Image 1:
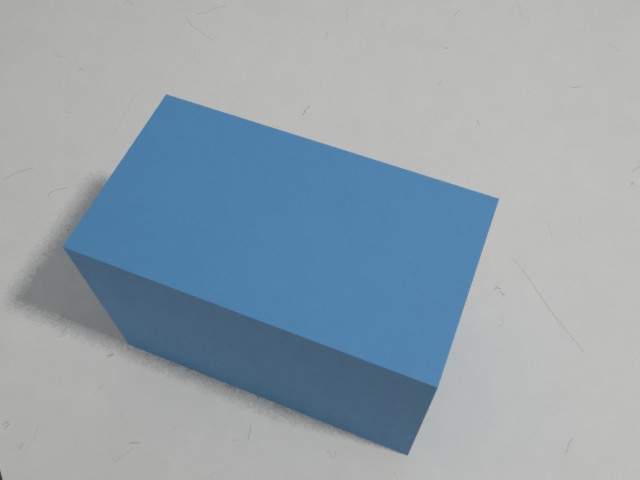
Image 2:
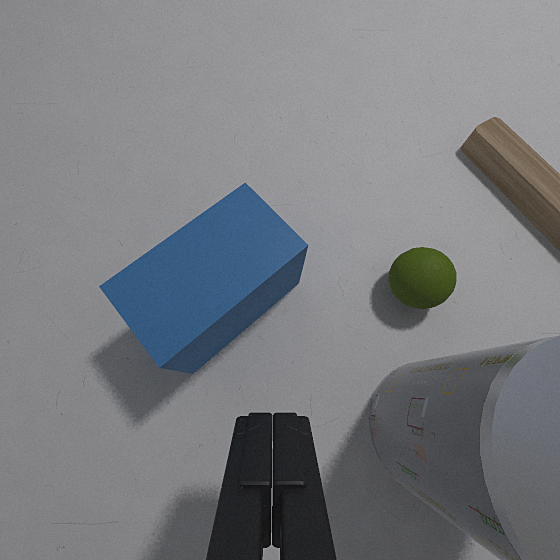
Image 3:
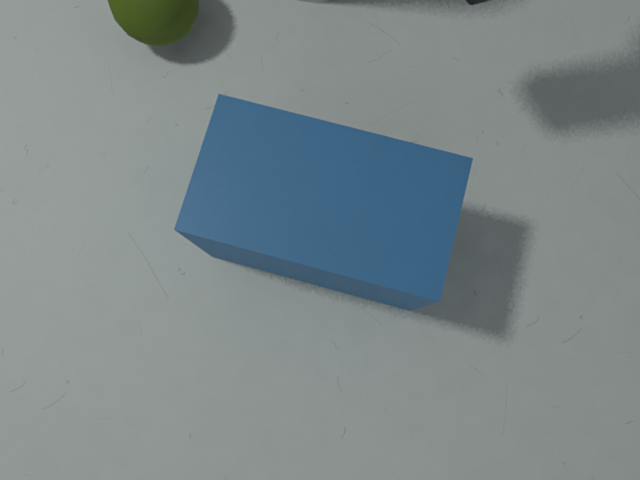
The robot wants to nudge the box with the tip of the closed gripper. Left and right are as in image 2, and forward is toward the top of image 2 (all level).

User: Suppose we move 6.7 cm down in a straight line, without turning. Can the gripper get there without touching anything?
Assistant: Yes.
